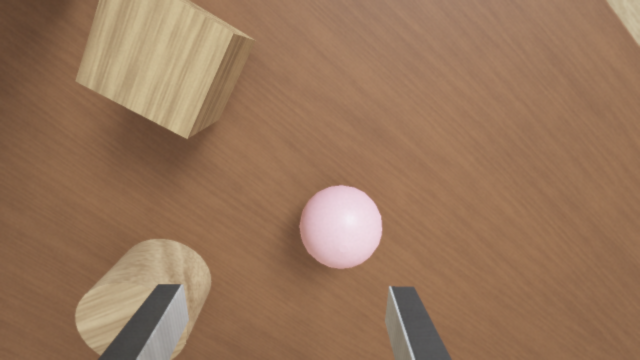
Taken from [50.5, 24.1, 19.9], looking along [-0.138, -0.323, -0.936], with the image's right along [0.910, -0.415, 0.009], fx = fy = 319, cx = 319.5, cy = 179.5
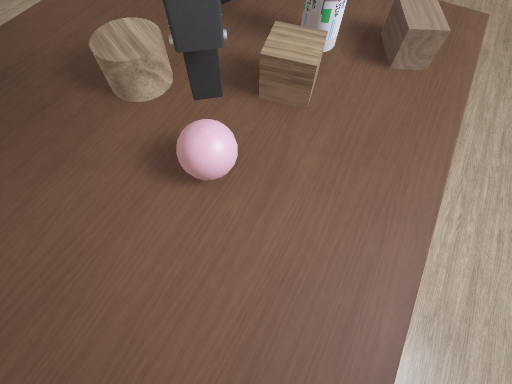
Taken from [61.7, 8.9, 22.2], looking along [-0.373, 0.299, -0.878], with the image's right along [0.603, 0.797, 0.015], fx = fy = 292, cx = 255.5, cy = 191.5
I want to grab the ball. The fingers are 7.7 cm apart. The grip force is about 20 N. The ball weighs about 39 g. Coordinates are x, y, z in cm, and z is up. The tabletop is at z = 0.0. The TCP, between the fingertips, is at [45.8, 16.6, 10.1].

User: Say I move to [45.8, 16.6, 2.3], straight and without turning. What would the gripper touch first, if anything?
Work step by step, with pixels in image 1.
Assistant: Path of the gripper's tip: [287, 303] to [298, 213]
Height above the table: 10.1 cm to 2.3 cm
After 5.5 cm, a finger hits the ball at [365, 245].
Answer: The ball
